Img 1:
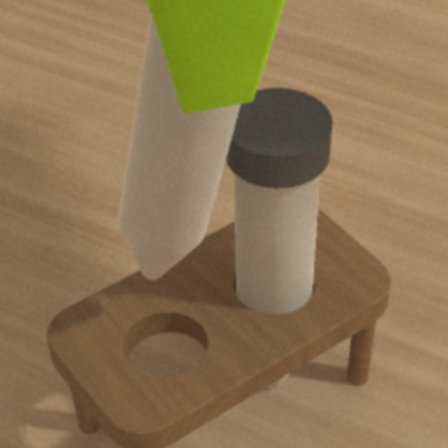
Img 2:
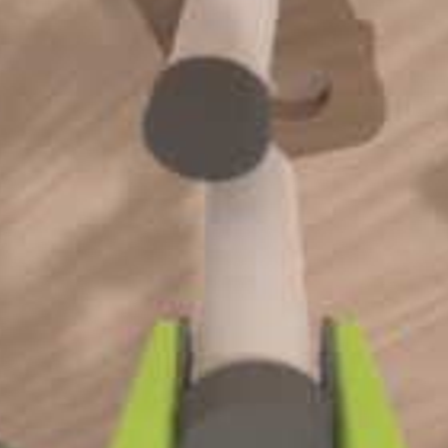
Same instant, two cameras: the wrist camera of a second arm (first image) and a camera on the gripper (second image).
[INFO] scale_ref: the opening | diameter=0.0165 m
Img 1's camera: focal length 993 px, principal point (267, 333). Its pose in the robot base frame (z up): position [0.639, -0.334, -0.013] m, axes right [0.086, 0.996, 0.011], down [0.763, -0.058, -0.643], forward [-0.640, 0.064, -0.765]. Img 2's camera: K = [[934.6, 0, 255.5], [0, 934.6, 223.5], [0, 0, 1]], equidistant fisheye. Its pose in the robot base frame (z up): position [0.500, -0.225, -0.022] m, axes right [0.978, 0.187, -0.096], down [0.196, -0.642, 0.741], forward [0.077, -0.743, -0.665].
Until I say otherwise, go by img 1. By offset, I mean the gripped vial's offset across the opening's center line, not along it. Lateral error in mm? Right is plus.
-1.1 mm
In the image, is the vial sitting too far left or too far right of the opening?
Left
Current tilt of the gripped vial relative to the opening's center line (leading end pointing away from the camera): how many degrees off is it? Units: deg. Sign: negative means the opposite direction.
5
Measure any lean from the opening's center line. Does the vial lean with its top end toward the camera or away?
toward
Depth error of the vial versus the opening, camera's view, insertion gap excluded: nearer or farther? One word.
farther
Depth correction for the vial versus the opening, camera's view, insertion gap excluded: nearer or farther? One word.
nearer
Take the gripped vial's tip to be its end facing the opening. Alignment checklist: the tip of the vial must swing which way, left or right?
right
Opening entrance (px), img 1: (165, 344)
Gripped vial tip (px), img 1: (151, 271)
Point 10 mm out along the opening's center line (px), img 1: (162, 310)
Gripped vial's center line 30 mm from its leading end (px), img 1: (176, 156)
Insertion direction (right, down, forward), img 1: [-0.01, 0.64, 0.77]
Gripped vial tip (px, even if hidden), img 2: (246, 135)
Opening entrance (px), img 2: (288, 89)
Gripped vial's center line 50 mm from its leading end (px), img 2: (251, 320)
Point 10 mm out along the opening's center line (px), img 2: (284, 123)
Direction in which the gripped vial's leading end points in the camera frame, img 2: [-0.02, -0.60, 0.80]
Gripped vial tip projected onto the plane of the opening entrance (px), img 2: (253, 88)
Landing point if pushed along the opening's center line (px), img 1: (157, 318)
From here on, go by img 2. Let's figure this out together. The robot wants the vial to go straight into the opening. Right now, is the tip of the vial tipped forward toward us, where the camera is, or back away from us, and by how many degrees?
Back away from us, 12 degrees.
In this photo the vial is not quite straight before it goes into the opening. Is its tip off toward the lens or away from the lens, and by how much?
Away from the lens, 12°
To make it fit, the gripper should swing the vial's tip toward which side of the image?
Right
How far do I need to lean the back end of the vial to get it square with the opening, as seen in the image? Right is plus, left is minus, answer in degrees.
-6°
